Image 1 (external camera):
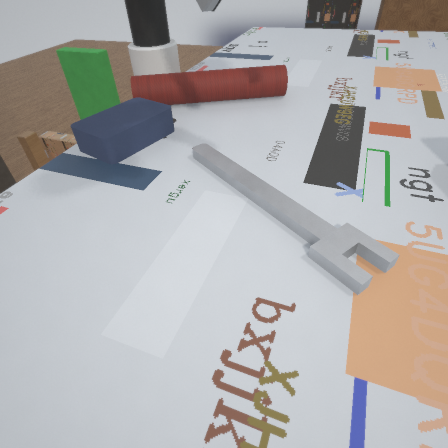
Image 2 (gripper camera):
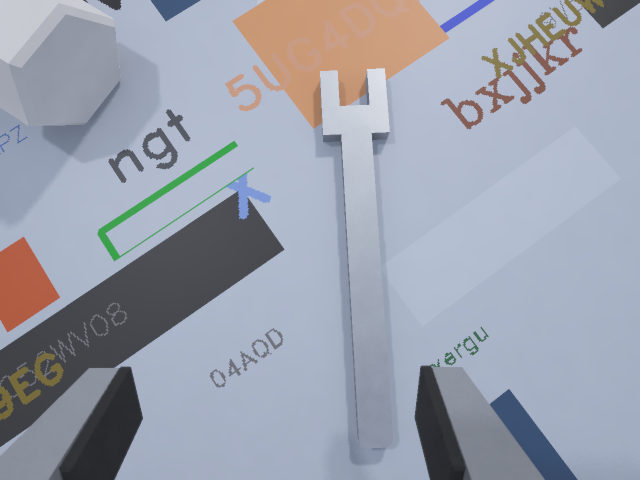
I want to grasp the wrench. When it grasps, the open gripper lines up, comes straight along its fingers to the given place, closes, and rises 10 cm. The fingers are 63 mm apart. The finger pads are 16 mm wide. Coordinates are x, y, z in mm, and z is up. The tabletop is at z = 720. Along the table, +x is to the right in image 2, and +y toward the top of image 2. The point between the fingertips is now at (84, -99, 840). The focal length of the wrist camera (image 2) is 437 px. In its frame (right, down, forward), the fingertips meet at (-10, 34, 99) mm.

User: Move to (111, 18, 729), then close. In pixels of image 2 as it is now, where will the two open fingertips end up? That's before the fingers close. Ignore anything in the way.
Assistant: (294, 123) and (415, 122)

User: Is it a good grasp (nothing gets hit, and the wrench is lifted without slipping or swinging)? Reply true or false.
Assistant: true

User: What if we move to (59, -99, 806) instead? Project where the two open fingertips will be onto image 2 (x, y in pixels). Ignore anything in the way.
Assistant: (104, 373) and (312, 373)
